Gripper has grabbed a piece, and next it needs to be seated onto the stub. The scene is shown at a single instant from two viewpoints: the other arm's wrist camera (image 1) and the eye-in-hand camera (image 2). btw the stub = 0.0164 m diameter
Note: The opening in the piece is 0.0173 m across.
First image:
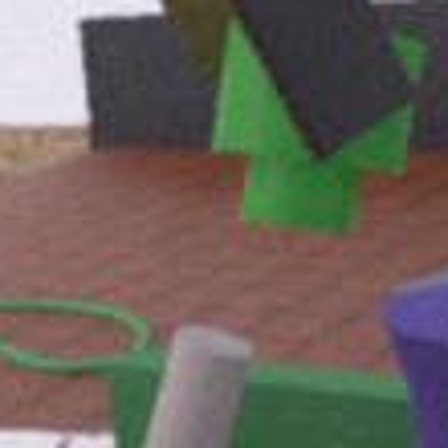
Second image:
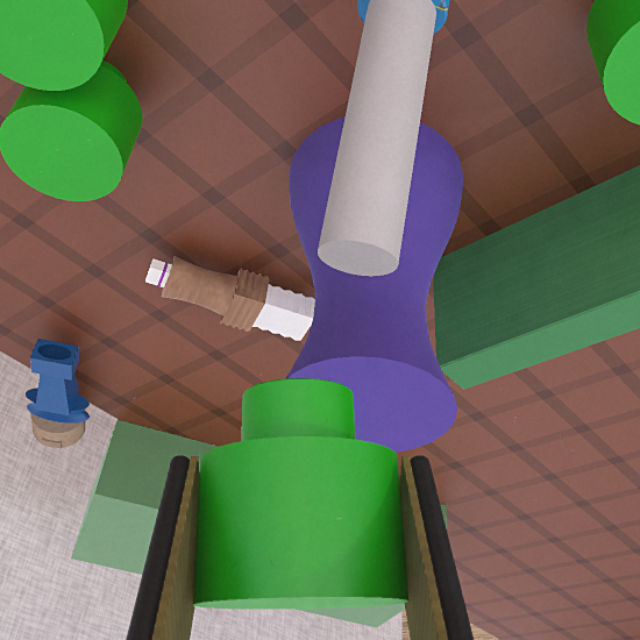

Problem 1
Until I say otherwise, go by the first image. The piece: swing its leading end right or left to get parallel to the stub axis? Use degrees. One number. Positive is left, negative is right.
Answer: 7

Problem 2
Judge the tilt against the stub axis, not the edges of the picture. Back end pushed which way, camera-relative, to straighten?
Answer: Toward the camera.

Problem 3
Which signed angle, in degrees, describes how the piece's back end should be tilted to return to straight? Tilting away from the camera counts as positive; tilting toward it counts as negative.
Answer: -10°

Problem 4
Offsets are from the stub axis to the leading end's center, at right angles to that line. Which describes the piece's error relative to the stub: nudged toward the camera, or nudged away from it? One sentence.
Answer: It's nudged toward the camera.
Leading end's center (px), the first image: (295, 227)
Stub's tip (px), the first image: (215, 340)
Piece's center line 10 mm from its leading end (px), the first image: (303, 175)
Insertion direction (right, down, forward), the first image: [-0.23, 0.90, 0.38]
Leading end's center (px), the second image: (297, 395)
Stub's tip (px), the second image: (357, 258)
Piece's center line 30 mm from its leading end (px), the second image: (300, 564)
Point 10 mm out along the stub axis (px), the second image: (349, 305)
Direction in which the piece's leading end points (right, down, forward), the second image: [-0.02, -0.87, 0.50]
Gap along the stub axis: 27.6 mm
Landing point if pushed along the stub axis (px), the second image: (323, 266)
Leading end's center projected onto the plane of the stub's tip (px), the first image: (256, 358)

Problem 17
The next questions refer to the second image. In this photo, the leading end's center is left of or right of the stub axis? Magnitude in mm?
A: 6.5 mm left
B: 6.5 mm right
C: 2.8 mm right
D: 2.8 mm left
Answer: A

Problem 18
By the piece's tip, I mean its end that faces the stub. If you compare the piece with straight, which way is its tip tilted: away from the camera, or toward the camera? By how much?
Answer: Away from the camera, 4 degrees

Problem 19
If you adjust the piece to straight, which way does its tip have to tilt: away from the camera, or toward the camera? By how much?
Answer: Toward the camera, 4 degrees

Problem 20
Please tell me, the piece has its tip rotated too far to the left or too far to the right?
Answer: Too far to the left.

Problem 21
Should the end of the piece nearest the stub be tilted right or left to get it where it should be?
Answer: right
